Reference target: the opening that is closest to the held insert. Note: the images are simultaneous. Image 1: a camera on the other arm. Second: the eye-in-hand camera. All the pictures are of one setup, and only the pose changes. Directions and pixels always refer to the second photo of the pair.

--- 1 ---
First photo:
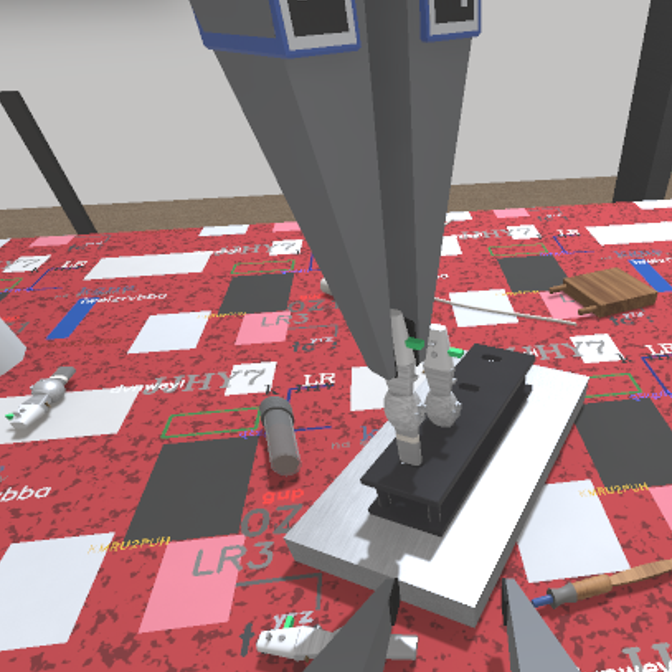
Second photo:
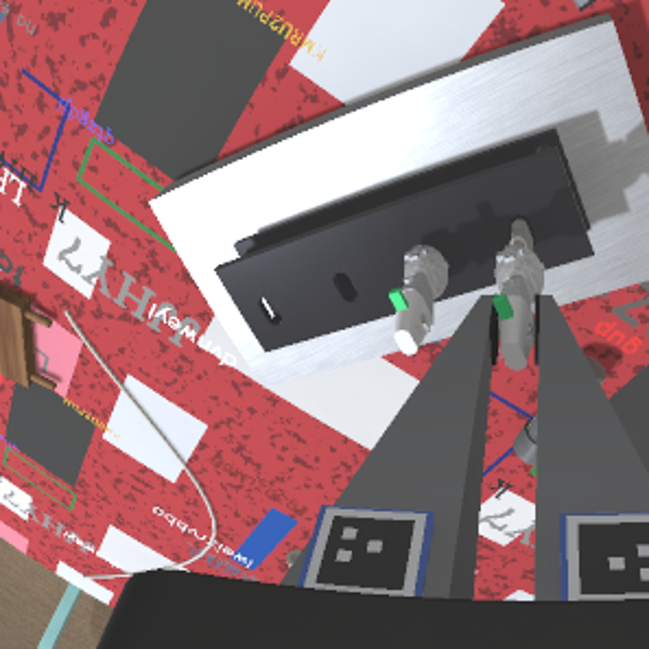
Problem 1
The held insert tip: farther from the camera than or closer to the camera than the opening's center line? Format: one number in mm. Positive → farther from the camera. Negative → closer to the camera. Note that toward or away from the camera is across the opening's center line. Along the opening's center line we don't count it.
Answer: 0
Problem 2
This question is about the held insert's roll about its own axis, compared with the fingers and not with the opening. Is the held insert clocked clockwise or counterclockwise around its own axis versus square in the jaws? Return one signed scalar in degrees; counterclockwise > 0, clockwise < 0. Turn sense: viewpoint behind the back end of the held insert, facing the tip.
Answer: 19
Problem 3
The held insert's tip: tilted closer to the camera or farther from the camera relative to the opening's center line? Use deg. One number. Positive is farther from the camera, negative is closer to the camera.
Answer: 0
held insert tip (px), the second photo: x=523, y=233

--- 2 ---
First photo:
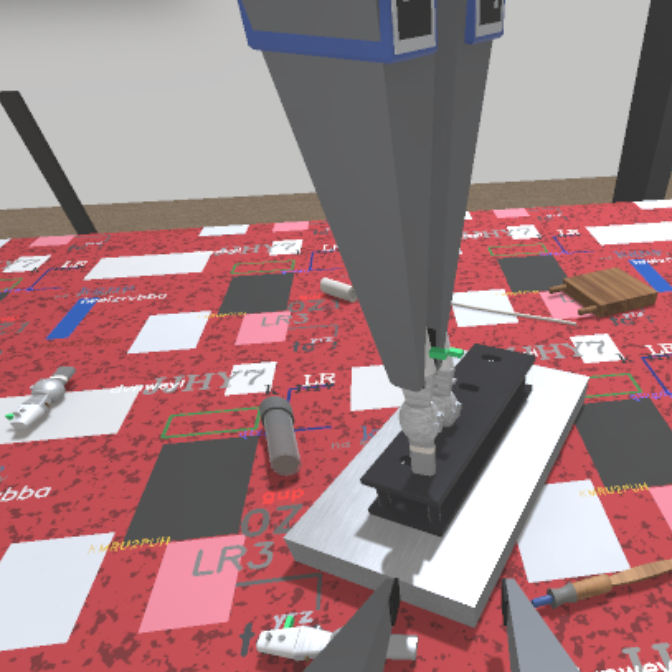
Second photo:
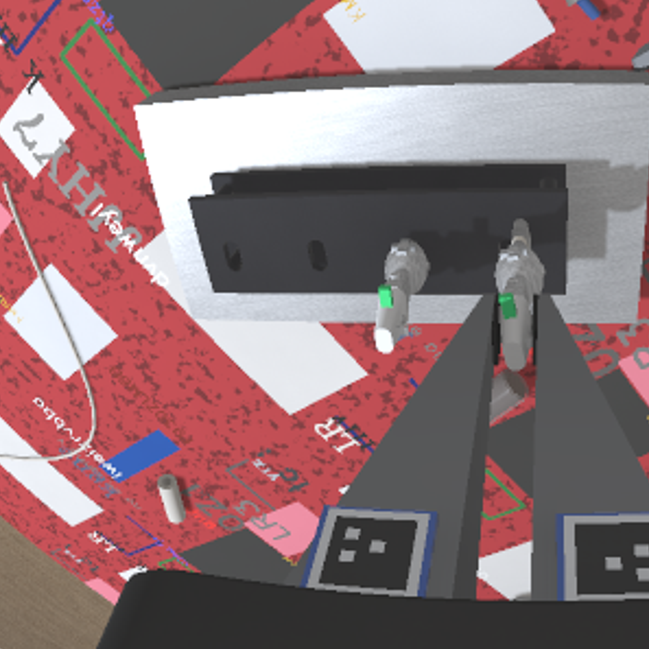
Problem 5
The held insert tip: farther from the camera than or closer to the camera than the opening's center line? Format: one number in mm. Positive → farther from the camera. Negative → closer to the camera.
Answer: -8
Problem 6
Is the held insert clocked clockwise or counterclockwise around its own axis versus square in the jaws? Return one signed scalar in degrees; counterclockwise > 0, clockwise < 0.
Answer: 10
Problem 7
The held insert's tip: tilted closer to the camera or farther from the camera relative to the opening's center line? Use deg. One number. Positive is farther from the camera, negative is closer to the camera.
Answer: 2
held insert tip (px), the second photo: x=522, y=233

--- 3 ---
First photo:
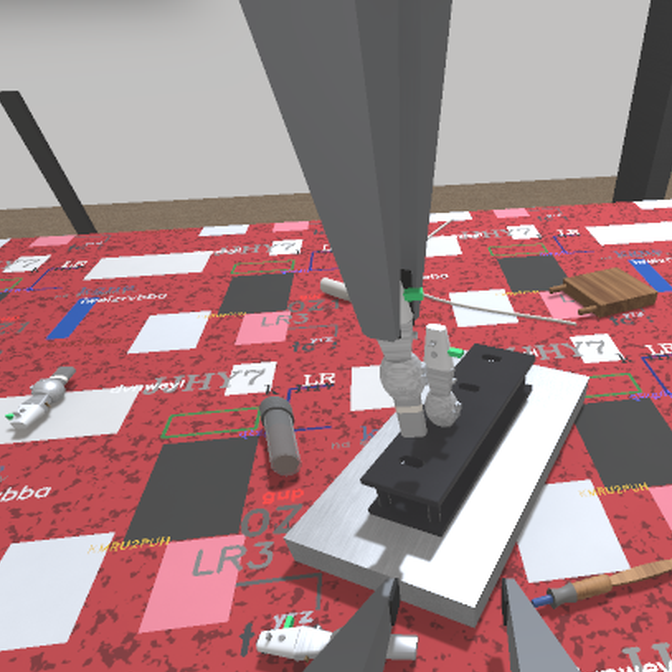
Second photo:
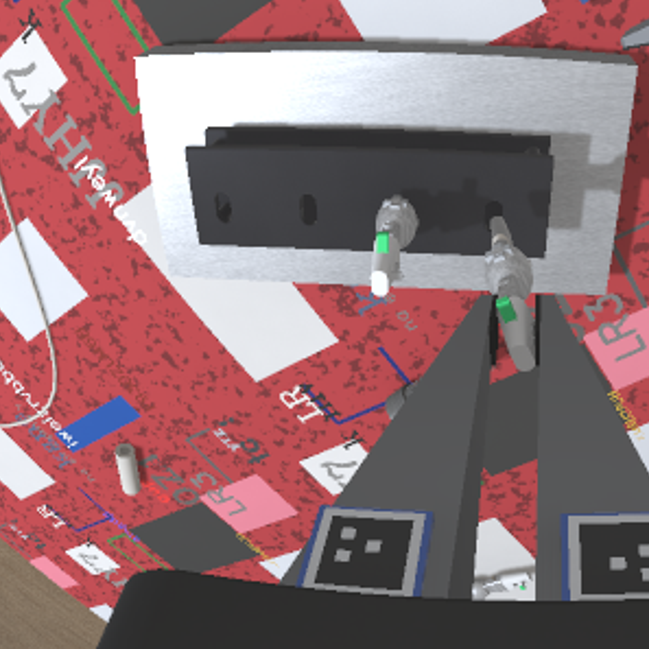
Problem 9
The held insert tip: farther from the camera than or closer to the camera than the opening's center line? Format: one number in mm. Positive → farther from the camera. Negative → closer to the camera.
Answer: -4
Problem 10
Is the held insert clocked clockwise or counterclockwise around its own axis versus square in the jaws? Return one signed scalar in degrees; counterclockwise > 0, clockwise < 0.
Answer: 19
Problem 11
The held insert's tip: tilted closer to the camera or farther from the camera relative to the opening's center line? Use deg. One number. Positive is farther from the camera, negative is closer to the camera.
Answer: -1
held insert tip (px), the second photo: x=500, y=229

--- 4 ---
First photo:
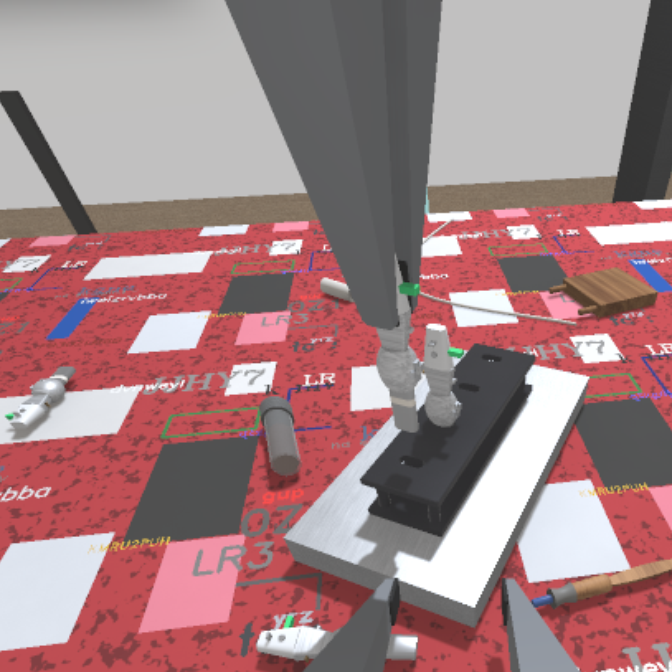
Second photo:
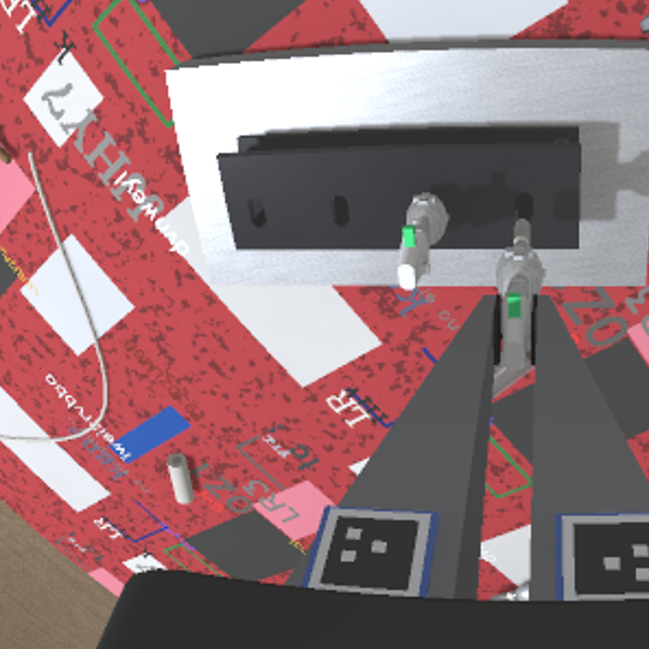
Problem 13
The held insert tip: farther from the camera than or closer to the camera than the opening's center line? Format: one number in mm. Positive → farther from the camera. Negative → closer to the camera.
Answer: 0
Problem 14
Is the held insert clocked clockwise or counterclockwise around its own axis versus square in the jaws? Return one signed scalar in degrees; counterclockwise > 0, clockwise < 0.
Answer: 0
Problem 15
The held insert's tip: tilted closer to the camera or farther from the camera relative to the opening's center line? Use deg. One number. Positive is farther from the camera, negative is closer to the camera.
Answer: 0
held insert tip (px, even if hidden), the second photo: x=522, y=233

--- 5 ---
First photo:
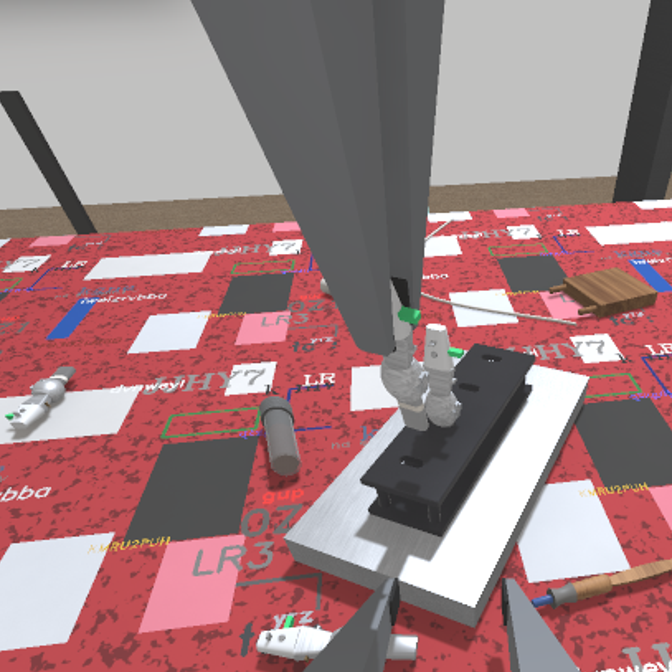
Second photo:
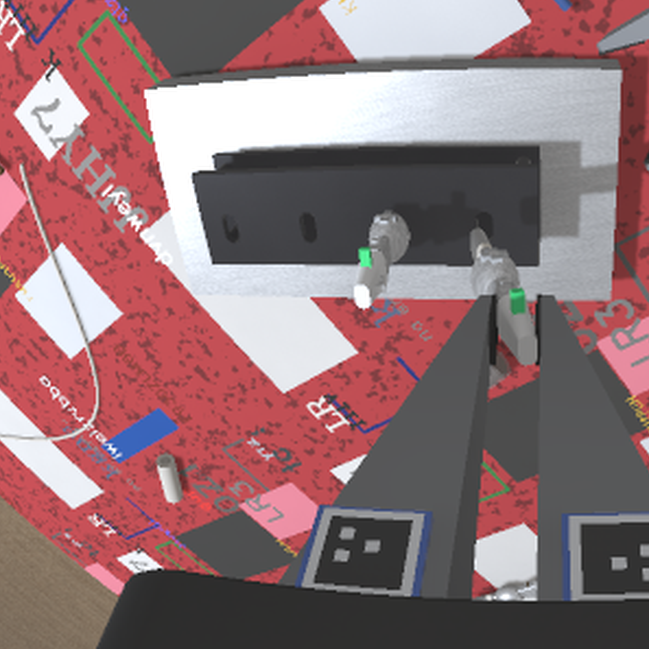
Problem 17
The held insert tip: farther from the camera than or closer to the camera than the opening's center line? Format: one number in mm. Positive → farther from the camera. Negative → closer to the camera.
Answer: -4
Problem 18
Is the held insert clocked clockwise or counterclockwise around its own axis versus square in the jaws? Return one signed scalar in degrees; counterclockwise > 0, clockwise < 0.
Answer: 1
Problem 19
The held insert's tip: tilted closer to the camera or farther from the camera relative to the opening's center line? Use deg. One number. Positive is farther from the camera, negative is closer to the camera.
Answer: 8
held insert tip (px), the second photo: x=477, y=243

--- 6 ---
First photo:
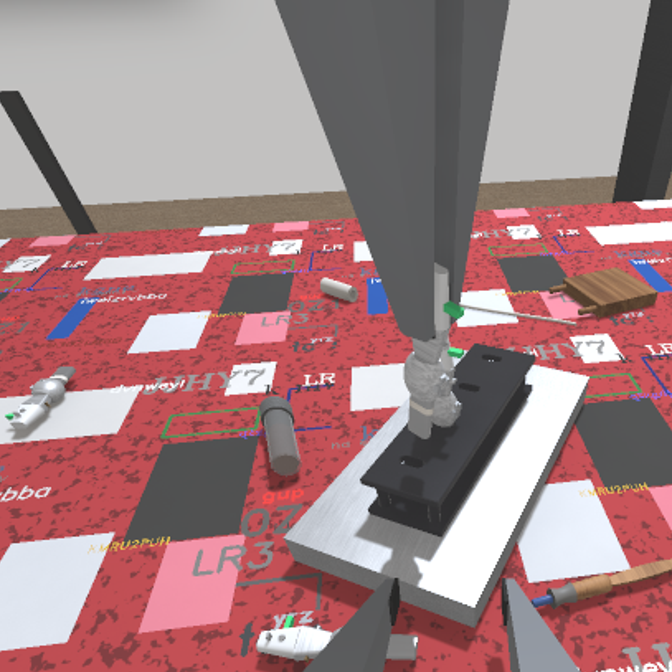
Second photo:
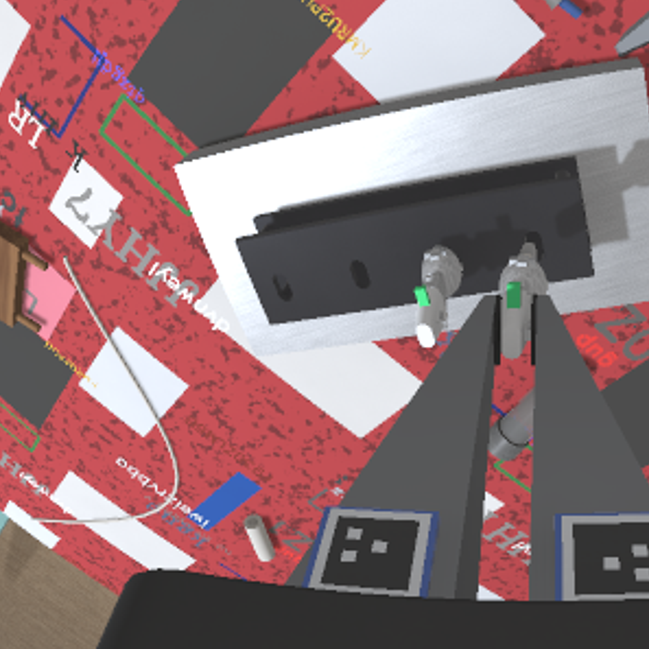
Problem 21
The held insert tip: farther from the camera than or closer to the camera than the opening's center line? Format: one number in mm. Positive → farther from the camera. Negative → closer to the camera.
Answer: -5
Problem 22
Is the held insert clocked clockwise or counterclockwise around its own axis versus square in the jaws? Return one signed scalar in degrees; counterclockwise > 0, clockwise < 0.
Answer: 0
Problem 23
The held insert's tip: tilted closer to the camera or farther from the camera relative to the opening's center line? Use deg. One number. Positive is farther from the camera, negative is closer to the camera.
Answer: 11
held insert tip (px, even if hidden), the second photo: x=529, y=257
